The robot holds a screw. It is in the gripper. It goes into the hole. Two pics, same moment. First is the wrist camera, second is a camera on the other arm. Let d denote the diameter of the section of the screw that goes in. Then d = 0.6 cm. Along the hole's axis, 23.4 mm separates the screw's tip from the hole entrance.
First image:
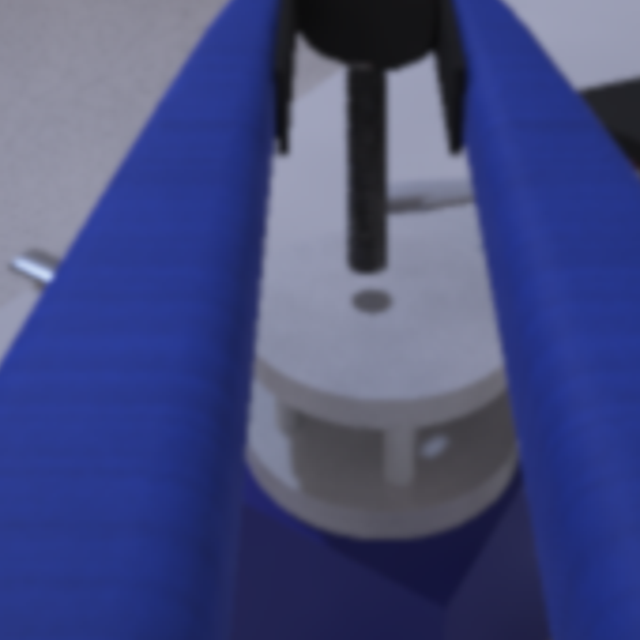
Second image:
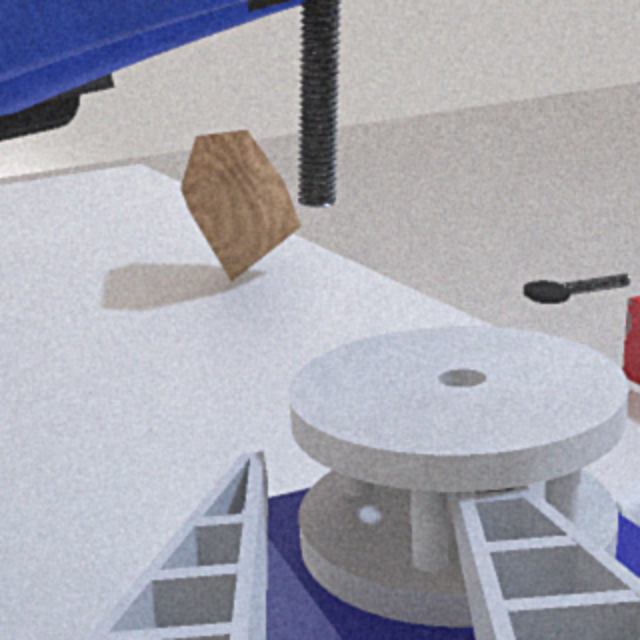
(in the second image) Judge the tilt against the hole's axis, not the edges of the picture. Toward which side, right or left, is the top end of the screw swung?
right
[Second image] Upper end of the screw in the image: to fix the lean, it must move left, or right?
left
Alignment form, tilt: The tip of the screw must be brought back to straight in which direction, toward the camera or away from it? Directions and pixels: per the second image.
The tip must be brought back 2.7° toward the camera.
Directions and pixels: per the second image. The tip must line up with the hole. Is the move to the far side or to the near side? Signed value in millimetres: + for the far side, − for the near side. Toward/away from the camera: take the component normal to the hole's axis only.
-15.3
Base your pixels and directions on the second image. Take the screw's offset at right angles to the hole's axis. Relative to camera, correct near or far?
Near
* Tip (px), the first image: [367, 266]
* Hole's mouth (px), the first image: [372, 301]
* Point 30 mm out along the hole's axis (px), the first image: [373, 142]
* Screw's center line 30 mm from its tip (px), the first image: [366, 60]
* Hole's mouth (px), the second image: [462, 378]
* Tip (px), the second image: [316, 203]
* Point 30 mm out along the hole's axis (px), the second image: [461, 170]
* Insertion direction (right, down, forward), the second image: [0.07, 0.89, 0.46]
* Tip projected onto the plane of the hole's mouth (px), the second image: [326, 348]
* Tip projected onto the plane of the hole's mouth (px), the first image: [366, 404]
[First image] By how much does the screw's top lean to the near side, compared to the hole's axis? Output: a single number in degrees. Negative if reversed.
-5.7
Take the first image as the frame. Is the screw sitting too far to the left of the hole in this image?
Yes
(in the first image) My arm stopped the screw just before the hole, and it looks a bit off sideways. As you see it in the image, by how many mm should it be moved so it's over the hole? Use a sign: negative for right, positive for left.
-0.8 mm
